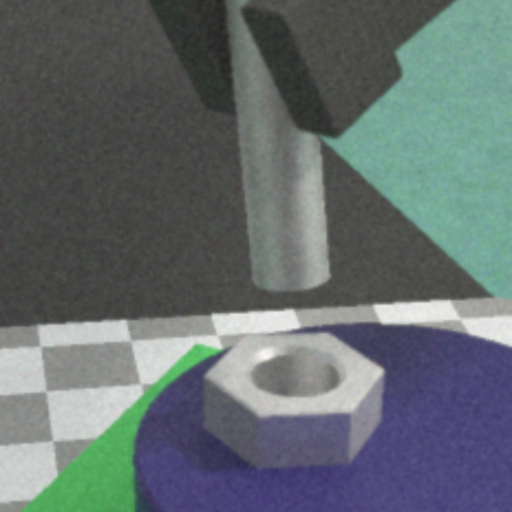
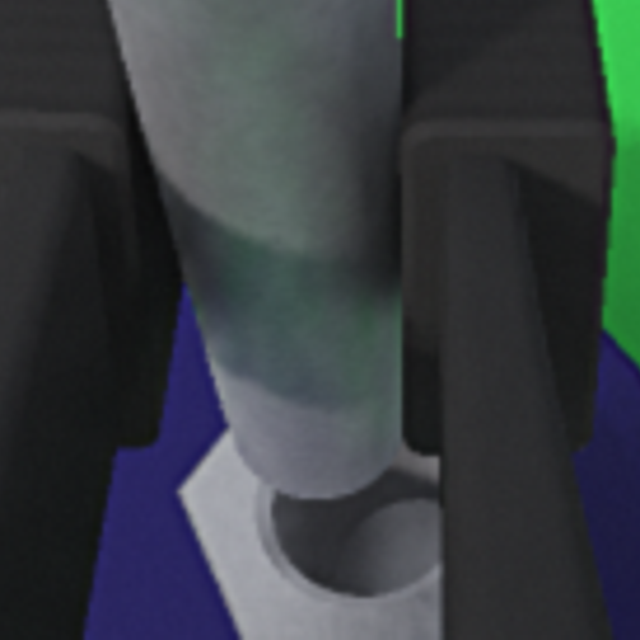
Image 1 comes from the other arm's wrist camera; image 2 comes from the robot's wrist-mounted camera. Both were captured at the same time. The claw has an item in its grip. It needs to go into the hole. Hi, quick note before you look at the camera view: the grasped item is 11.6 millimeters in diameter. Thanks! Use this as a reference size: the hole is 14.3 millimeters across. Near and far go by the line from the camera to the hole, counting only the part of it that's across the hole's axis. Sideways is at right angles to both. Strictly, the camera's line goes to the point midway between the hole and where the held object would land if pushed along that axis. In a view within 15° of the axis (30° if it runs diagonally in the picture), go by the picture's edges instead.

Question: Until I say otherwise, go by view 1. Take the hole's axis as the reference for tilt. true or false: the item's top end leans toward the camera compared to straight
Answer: false
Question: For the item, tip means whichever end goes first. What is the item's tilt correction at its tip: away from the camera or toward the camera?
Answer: The tip needs 7° away from the camera.
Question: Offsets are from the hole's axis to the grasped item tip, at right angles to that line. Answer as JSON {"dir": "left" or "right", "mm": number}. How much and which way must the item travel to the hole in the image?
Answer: {"dir": "right", "mm": 1}
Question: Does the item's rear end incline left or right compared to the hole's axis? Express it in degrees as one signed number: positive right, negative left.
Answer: -6
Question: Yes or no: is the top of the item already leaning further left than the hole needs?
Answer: yes
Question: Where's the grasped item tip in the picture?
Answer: (291, 277)
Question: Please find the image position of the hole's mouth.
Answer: (295, 370)
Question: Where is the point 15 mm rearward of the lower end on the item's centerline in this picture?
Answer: (283, 182)
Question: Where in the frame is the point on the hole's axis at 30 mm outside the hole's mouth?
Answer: (300, 196)
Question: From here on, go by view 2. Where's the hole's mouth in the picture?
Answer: (363, 502)
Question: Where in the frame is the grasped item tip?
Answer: (317, 417)
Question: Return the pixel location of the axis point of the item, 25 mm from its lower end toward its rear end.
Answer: (295, 274)
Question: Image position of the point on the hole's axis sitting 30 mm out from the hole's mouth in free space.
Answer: (270, 371)
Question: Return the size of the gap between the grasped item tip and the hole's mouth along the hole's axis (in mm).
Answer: 17
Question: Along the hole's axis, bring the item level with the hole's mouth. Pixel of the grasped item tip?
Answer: (364, 485)
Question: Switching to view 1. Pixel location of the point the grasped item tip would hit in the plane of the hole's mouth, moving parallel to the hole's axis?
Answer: (288, 373)
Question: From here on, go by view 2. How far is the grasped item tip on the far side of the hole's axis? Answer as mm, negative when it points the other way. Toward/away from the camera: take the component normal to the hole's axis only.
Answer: 1
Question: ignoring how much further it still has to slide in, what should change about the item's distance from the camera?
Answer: make it closer
